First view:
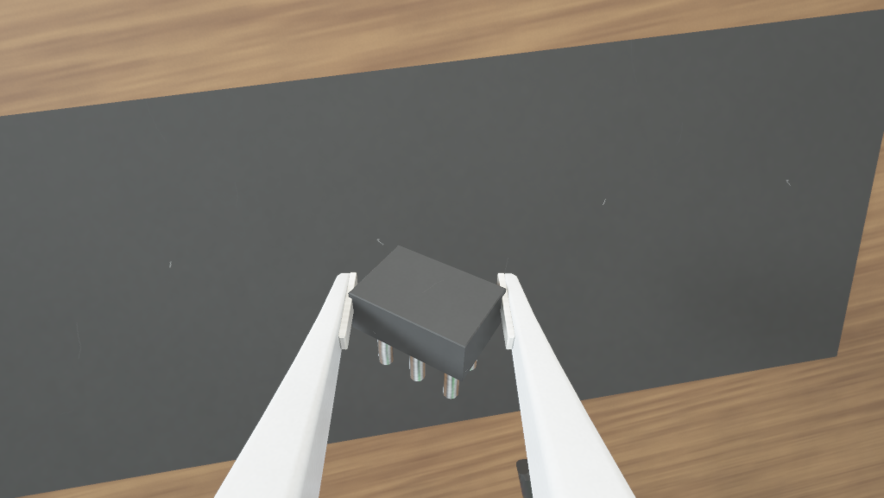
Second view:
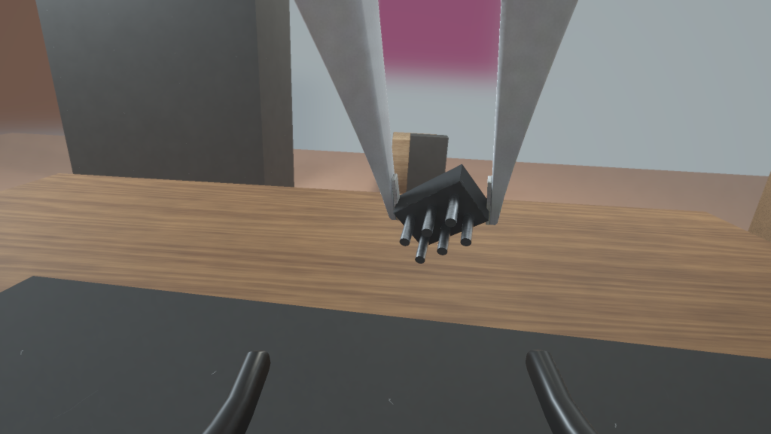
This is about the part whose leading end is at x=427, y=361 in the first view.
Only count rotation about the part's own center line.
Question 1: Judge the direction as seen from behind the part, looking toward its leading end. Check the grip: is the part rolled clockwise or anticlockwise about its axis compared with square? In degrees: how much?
clockwise, 31°
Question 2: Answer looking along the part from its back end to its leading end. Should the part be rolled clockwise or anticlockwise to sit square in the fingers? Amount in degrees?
anticlockwise, 31°
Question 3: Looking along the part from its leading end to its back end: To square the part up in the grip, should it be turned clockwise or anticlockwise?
clockwise
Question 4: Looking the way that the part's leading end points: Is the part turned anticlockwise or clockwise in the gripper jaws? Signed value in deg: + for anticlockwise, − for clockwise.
-31
